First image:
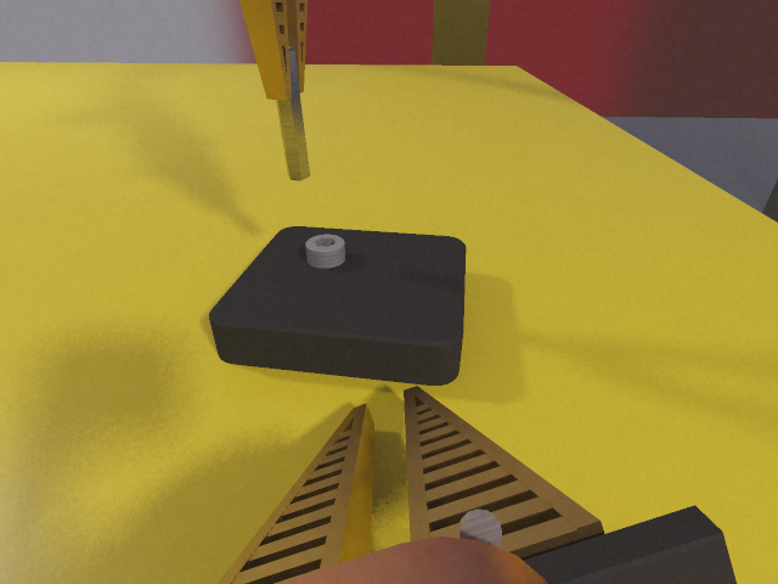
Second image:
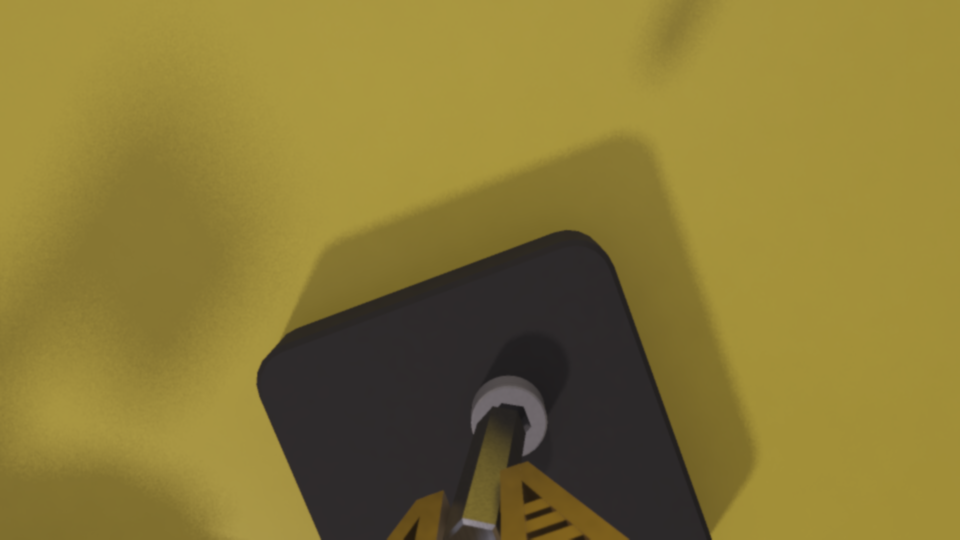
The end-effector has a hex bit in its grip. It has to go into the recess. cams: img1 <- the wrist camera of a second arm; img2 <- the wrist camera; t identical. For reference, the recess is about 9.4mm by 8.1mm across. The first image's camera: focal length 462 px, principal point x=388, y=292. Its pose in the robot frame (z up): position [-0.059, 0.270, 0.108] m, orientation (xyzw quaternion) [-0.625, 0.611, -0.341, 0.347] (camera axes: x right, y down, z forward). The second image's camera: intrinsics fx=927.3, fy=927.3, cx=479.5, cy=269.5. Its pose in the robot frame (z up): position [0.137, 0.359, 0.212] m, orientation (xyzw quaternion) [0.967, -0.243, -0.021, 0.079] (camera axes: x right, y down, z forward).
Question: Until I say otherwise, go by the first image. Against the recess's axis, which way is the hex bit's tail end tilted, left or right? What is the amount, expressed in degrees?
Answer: left, 2°
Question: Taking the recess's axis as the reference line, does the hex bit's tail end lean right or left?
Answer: left
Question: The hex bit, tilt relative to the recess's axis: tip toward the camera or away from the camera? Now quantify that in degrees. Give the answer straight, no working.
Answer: away, 6°
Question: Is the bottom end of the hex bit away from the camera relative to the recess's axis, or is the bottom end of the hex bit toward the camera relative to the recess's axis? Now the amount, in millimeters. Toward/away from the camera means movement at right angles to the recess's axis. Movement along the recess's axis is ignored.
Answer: away, 3.5 mm
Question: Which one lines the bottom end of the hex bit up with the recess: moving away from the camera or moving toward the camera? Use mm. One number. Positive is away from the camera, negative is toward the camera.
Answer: -3.5
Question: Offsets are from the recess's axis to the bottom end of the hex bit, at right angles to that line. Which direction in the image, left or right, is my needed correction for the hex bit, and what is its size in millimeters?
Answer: Right, 7.7 mm
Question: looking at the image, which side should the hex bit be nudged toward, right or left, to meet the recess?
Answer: right
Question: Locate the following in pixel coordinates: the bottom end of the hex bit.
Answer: x=299, y=176
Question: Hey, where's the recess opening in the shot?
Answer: x=325, y=242
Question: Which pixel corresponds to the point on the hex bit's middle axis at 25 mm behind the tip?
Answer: x=289, y=109
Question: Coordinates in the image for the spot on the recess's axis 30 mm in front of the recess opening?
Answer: x=319, y=169
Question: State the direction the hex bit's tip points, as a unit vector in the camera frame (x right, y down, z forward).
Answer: [0.02, 0.79, 0.62]
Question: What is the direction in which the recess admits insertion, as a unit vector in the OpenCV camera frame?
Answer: [0.00, 0.85, 0.53]
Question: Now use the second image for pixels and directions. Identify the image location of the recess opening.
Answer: x=509, y=423
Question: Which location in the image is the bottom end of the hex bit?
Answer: x=501, y=427
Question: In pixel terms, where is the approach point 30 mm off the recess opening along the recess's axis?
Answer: x=514, y=478
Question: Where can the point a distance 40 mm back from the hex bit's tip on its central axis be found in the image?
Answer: x=477, y=534
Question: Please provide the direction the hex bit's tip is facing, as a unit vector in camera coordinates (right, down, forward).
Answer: [0.11, -0.20, 0.97]
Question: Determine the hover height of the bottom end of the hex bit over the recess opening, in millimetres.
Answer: 26.6 mm
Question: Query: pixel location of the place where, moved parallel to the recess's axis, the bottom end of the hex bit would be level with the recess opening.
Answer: x=499, y=385
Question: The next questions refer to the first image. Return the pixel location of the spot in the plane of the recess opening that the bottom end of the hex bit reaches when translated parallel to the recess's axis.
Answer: x=305, y=239
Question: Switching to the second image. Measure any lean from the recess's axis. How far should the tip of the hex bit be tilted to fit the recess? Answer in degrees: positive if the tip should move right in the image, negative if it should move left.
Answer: -6°
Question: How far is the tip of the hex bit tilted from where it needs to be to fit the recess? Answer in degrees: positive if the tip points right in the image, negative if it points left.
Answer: +6°
